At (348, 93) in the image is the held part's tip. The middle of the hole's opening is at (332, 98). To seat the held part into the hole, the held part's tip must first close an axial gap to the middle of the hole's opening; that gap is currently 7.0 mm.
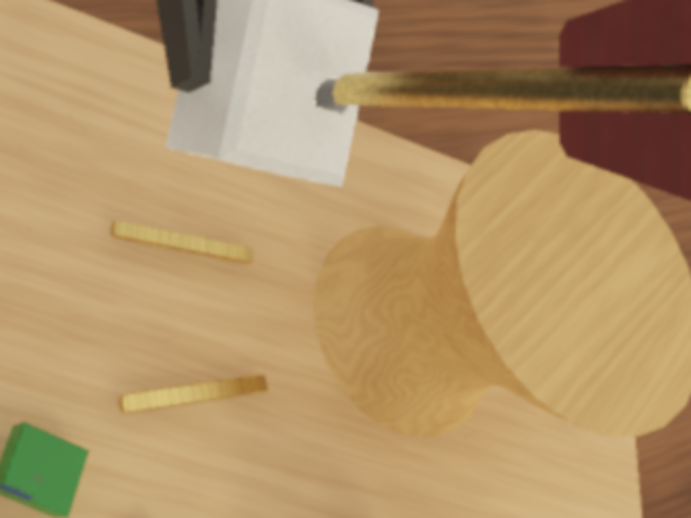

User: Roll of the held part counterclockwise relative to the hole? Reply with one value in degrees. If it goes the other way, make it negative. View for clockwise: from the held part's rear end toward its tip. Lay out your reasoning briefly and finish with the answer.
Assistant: Across its tip, its midline runs from (348, 77) to (348, 108)
Matched to the hole, that would run from (351, 77) to (345, 108)
So it's rolled about 13° counterclockwise
Answer: 13
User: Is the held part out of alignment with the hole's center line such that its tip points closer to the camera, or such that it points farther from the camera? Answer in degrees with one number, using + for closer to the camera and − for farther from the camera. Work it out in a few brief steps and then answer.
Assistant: Tip at (348, 93)
50 mm back along its center line: (571, 94)
If it were straight, that would be at (575, 105)
The difference has a component of 4.4 px closer to the camera
At about 4.95 px/mm, that's 4.4 / 4.95 = 0.9 mm
Its rear end leans asin(0.9 / 50) = 1° that way, so its tip points farther from the camera
Answer: -1
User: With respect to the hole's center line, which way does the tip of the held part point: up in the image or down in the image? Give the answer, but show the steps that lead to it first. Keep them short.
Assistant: Tip at (348, 93)
50 mm back along its center line: (571, 94)
If it were straight, that would be at (575, 105)
The difference has a component of 10.5 px up in the image
At about 6.93 px/mm, that's 10.5 / 6.93 = 1.5 mm
Its rear end leans asin(1.5 / 50) = 2° that way, so its tip points down in the image
Answer: Down
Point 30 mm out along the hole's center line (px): (443, 105)
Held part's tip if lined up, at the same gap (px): (355, 99)
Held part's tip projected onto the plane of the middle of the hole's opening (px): (326, 91)
